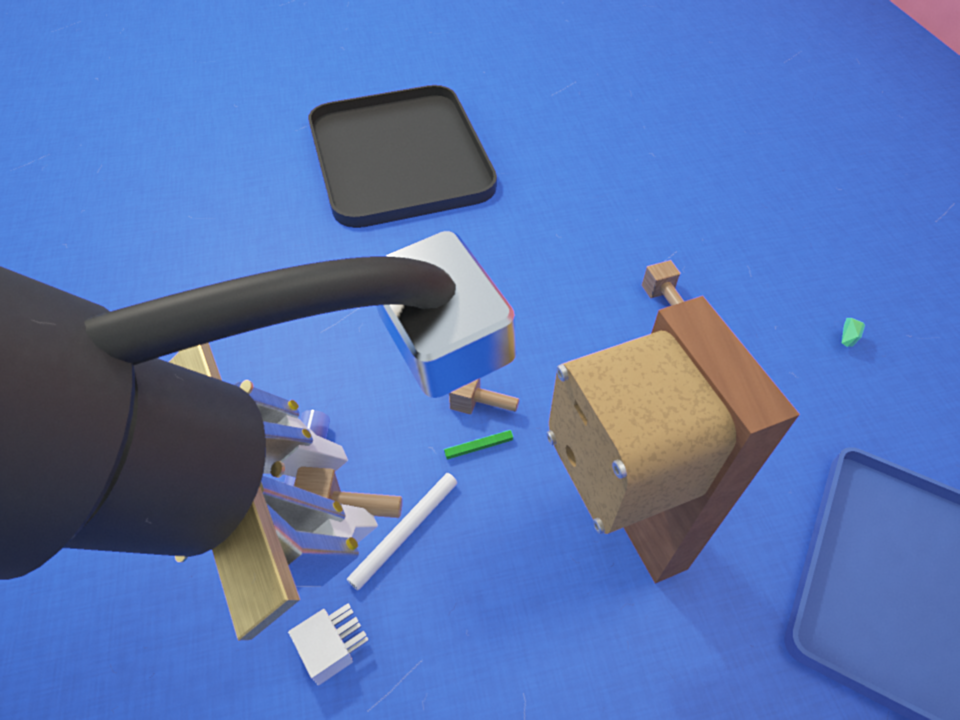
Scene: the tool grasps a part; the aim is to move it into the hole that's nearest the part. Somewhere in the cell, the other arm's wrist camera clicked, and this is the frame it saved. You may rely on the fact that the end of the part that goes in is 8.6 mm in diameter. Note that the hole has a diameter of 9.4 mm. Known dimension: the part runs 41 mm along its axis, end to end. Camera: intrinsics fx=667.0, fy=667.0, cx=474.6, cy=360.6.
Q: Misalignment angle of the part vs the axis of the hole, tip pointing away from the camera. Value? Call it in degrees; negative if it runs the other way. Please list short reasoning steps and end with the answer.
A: If it were straight, the part would be seen about 87° from end-on
It's seen about 97° from end-on
Its rear end leans 97 - 87 = 10° away from the camera, so its tip points toward the camera
=> -10

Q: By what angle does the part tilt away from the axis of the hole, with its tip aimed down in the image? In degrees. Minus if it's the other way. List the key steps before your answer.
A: Tip at (401, 507)
20 mm back along its center line: (350, 503)
If it were straight, that would be at (351, 525)
The difference has a component of 21.4 px up in the image
At about 2.6 px/mm, that's 21.4 / 2.6 = 8.2 mm
Its rear end leans asin(8.2 / 20) = 24° that way, so its tip points down in the image
=> 24

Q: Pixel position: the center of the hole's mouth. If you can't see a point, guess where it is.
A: (570, 455)

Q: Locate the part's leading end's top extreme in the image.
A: (402, 497)

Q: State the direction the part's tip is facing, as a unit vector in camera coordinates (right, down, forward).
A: [1.00, 0.07, -0.03]

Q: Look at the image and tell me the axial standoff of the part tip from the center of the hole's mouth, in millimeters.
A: 72.5 mm

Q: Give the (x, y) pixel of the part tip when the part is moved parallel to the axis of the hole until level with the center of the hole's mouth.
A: (566, 446)

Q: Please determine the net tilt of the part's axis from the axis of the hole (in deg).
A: 26 deg
